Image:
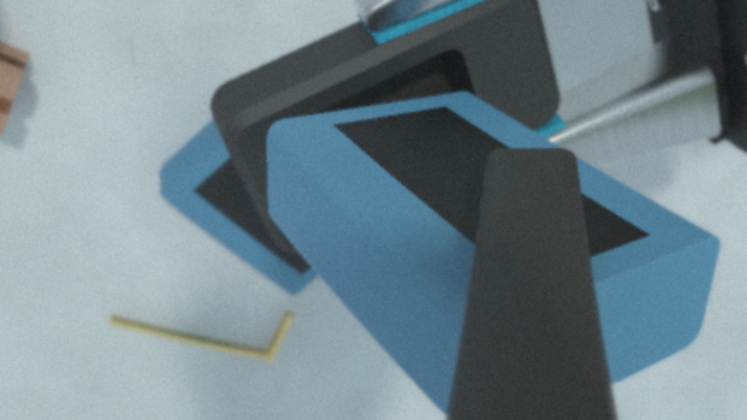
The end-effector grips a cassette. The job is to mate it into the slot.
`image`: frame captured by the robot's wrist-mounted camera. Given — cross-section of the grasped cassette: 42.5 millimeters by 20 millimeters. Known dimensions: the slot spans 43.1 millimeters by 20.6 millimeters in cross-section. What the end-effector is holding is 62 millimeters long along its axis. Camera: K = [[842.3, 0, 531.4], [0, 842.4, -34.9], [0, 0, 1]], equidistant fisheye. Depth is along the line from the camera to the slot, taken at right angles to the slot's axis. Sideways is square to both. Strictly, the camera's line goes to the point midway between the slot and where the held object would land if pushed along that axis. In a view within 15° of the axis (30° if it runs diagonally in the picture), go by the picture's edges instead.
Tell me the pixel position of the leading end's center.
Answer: (375, 155)
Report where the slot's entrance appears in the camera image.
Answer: (379, 132)
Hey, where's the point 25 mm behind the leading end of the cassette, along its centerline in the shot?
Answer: (449, 216)
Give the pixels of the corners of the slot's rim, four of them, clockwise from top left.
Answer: (262, 138), (460, 43), (484, 125), (300, 218)
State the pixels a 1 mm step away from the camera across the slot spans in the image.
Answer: 4.2
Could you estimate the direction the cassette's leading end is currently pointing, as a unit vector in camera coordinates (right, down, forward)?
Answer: [-0.61, -0.22, 0.76]
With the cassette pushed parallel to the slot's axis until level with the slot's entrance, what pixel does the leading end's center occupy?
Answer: (354, 128)
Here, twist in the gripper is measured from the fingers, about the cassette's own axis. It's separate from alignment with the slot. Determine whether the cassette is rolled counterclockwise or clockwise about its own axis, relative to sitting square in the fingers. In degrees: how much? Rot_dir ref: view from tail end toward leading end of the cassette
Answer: 7.2 degrees clockwise
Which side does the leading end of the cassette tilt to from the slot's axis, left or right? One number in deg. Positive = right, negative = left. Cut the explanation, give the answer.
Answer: -7.0
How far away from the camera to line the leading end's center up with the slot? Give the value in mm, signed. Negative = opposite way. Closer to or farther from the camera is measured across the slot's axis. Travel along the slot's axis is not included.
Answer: 4.5
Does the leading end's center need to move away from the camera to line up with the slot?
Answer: Yes
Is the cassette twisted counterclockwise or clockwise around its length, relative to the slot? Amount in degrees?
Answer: 22.4 degrees clockwise
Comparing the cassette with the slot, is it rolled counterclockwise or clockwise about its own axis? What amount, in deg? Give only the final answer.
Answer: 22.4 degrees clockwise
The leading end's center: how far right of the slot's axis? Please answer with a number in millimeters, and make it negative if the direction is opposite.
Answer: -3.4
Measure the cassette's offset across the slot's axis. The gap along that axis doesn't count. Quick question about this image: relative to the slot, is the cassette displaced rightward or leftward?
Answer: It's displaced leftward.
